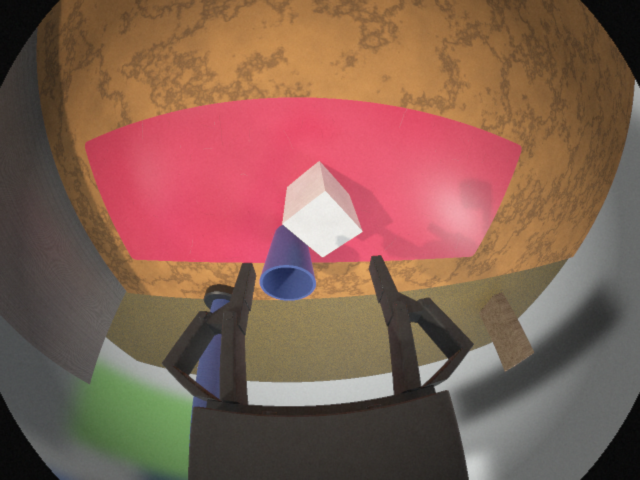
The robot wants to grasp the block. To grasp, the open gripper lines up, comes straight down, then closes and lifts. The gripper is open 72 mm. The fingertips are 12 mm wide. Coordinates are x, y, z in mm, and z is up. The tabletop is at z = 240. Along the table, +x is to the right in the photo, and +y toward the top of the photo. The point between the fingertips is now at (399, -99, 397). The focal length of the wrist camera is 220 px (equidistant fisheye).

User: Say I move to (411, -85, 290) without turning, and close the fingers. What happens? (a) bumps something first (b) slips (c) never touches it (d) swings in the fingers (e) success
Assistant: b
